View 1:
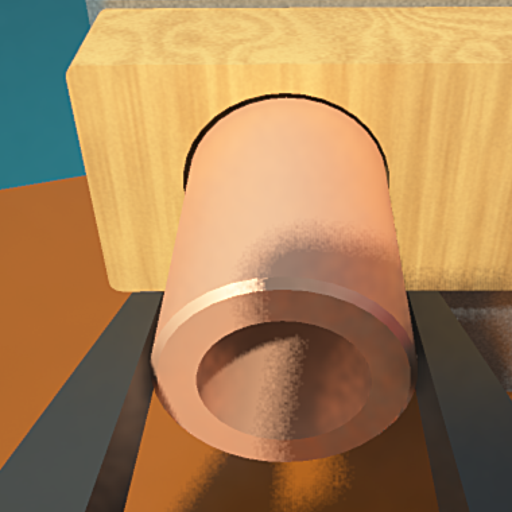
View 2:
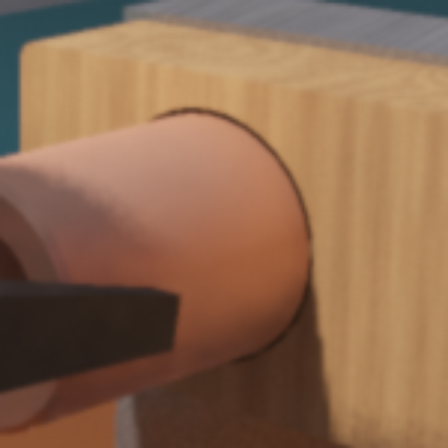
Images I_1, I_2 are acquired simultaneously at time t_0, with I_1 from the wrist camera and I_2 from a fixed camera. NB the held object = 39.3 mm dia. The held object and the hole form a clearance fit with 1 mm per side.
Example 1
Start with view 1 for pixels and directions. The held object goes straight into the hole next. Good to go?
Yes. It's lined up and straight, so push it straight in.
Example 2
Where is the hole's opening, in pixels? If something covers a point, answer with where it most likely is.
[286, 187]
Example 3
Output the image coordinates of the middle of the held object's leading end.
[287, 187]
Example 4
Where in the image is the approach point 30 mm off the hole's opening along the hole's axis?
[284, 285]
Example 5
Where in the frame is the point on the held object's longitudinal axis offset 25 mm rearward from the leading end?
[286, 267]
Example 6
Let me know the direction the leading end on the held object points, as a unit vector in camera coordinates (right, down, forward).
[0.00, -0.62, 0.78]
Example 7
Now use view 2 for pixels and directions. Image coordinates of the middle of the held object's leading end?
[205, 236]
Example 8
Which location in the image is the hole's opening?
[204, 236]
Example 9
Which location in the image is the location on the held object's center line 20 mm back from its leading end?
[120, 261]
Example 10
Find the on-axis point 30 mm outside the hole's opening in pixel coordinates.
[74, 273]
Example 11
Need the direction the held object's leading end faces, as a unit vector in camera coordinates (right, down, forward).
[0.80, -0.18, 0.57]
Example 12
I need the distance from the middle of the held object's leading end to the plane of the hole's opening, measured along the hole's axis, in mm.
0.2
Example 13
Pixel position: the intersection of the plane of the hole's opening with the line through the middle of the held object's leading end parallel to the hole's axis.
[205, 236]
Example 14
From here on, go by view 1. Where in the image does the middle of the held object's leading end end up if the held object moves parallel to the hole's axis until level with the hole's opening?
[287, 187]
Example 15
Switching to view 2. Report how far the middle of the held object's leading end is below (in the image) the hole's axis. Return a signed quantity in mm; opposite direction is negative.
0.1
